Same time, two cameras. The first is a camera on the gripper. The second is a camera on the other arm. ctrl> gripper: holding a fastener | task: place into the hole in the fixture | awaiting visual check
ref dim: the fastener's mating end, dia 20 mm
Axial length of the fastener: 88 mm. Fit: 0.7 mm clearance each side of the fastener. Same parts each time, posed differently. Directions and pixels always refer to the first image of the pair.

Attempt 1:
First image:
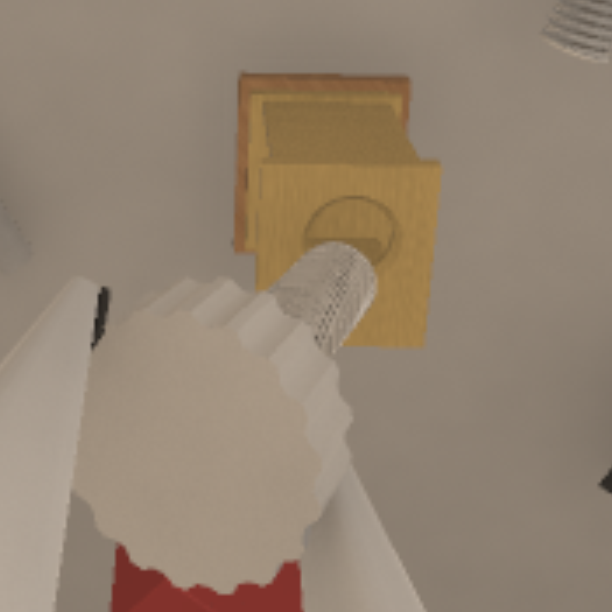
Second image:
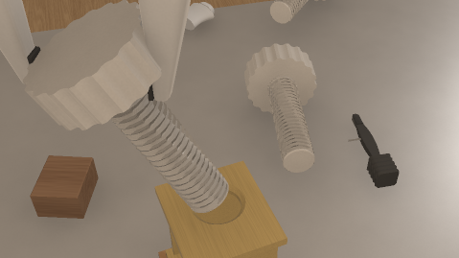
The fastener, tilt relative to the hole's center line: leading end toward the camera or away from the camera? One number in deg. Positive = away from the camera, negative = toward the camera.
+17.4
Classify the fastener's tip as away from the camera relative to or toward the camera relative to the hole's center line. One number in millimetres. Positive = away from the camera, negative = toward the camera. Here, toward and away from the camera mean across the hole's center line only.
+2.6
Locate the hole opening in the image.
[352, 241]

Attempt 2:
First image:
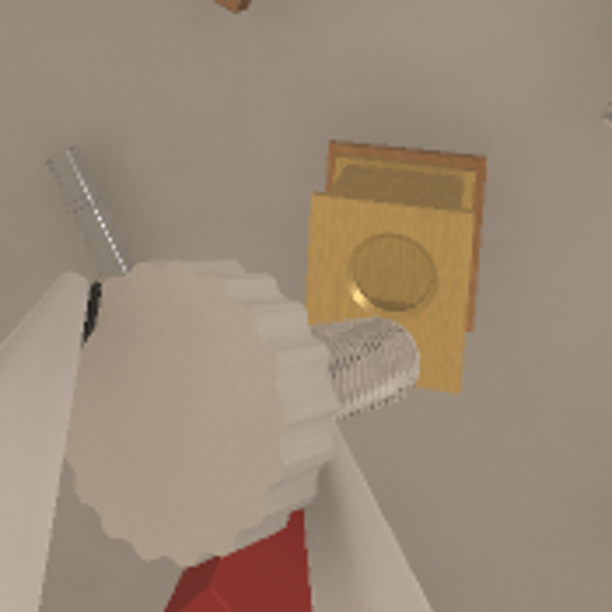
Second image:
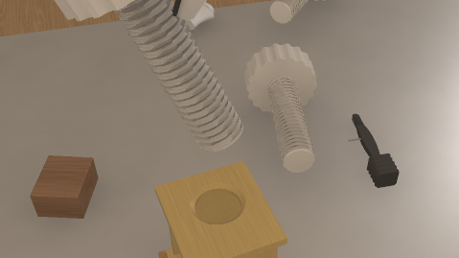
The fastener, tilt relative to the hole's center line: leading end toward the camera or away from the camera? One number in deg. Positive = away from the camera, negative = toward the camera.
+11.4
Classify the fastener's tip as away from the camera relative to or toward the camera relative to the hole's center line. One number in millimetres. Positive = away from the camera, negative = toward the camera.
+4.1
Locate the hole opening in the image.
[391, 277]
